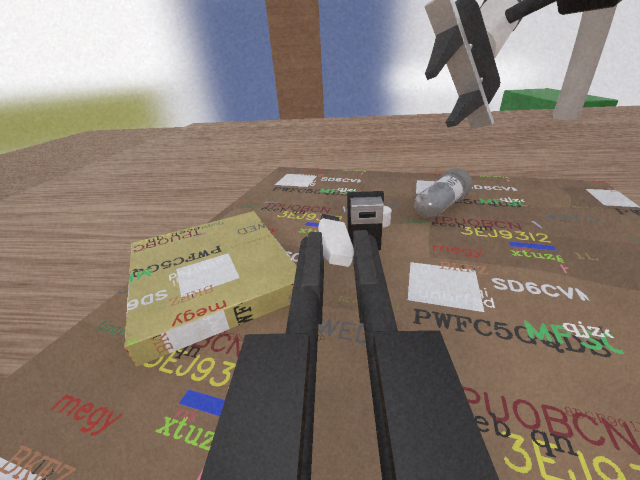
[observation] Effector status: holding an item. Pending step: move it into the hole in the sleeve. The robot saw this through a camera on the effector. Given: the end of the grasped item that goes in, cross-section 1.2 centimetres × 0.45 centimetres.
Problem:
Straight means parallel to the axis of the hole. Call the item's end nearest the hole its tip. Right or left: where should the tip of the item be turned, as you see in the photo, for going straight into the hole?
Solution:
right
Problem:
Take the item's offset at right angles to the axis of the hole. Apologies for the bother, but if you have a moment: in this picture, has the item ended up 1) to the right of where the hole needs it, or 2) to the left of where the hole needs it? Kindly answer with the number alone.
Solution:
2
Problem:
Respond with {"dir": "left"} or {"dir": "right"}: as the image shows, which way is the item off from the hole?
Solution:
{"dir": "left"}
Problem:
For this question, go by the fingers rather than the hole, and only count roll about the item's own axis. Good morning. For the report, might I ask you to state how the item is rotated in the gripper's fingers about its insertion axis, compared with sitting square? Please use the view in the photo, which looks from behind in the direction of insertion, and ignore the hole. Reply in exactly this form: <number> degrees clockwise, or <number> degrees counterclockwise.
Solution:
18 degrees clockwise
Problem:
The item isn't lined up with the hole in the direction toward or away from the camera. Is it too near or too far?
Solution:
Too near
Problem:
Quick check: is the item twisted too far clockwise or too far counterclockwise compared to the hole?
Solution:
clockwise
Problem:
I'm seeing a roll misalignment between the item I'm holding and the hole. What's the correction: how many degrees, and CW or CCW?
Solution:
18° CCW
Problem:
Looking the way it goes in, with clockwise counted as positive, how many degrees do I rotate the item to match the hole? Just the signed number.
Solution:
-18
